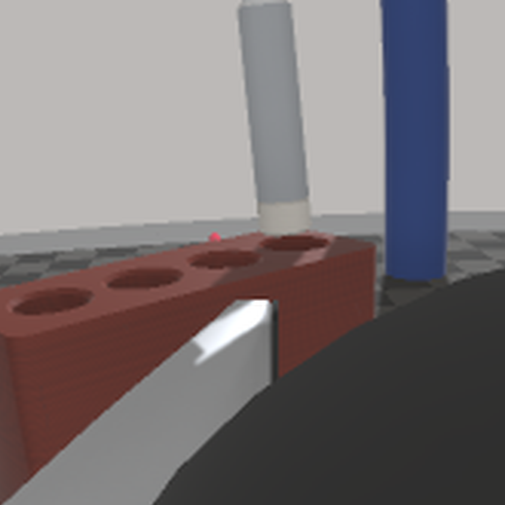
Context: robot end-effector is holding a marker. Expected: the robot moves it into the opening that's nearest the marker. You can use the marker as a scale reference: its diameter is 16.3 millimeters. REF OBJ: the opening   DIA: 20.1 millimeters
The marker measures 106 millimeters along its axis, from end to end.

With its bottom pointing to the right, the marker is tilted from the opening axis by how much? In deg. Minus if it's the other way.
4

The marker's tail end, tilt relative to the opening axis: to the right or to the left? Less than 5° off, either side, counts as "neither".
neither

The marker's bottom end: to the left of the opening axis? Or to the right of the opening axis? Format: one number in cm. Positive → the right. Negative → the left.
-0.25

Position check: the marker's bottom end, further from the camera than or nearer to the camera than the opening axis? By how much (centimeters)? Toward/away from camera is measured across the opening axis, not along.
Hard to tell from this view: somewhere between 0.90 cm nearer and 1.00 cm further. A closer look or another angle would help.
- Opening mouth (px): (294, 243)
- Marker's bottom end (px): (286, 230)
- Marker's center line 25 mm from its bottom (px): (278, 151)
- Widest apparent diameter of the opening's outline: 64 px
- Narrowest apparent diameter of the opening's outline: 14 px
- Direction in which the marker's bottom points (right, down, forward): [0.09, 0.93, 0.36]
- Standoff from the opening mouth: 0.40 cm
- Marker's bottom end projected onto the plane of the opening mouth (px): (286, 243)
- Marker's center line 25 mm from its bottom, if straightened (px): (283, 150)
